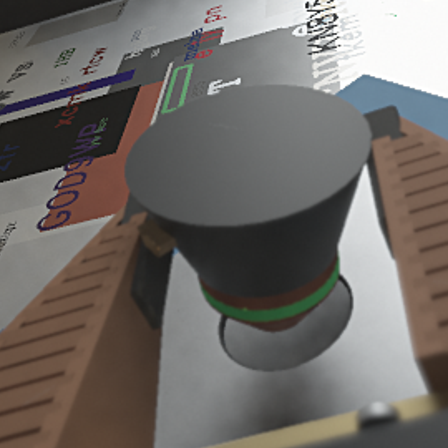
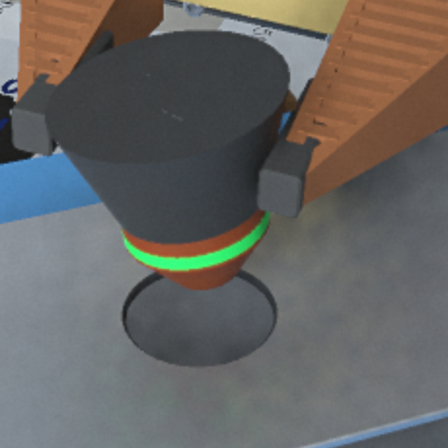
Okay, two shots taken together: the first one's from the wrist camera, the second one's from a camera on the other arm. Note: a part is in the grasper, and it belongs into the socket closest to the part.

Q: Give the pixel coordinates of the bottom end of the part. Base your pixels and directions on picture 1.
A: [276, 308]

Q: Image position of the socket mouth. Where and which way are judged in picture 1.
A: [284, 312]

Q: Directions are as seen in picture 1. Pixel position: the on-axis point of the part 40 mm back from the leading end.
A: [248, 152]

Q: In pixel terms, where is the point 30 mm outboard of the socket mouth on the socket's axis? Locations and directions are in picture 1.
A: [241, 210]

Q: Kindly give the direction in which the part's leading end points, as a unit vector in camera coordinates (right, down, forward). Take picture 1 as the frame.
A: [0.14, 0.86, 0.49]

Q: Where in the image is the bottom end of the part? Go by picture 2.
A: [207, 269]

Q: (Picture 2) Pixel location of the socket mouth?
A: [199, 312]

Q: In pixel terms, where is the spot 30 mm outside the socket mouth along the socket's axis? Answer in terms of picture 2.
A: [196, 194]

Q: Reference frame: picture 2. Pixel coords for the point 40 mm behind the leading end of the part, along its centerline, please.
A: [168, 100]

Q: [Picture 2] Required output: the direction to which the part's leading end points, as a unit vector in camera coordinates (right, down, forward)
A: [0.15, 0.76, 0.63]

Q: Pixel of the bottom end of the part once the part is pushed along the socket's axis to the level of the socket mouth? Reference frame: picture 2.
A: [207, 295]

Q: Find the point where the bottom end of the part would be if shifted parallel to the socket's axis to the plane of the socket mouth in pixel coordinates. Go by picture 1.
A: [286, 330]

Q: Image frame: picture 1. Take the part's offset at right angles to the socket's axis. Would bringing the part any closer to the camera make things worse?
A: Yes

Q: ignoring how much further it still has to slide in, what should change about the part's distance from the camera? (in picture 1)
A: make it farther

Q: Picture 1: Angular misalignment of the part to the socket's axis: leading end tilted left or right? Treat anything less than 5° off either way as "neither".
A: left

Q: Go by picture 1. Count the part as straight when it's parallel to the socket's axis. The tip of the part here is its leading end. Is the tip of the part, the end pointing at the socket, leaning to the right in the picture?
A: No

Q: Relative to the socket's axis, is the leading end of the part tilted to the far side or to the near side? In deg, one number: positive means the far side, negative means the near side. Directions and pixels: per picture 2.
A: -3

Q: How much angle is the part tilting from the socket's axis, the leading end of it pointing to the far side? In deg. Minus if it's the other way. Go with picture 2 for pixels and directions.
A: -3
